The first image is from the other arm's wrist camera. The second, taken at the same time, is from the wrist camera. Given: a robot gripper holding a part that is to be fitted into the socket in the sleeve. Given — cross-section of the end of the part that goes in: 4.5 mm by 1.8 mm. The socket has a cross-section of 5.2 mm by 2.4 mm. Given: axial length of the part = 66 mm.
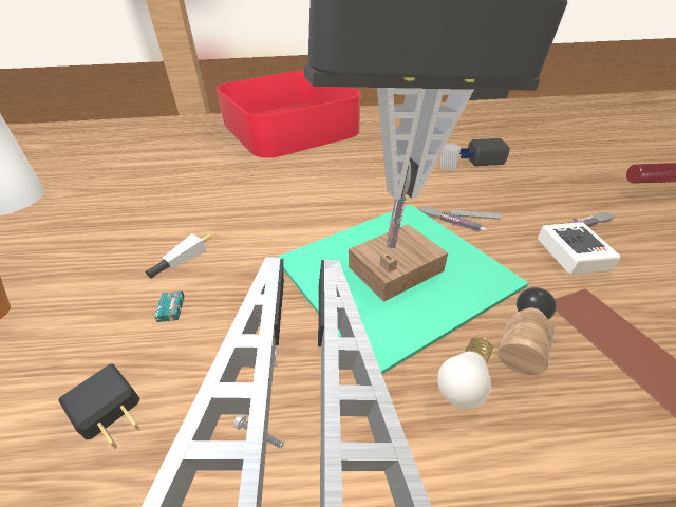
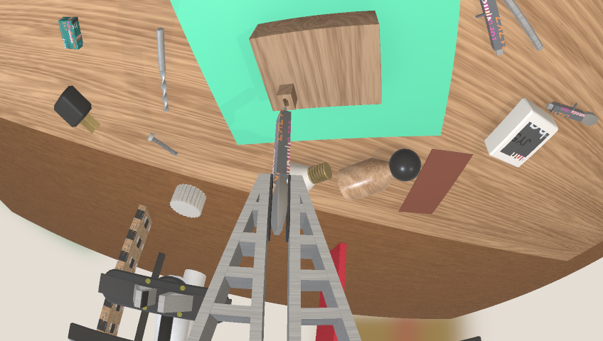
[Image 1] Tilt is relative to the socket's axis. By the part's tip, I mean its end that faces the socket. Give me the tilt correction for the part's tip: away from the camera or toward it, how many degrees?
Away from the camera, 5°

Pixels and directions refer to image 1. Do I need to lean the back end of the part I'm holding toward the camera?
Yes.

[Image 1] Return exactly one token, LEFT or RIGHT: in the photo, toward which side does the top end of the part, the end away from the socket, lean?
RIGHT

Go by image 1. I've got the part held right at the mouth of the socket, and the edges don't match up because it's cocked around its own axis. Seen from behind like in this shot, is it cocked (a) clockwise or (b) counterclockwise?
a
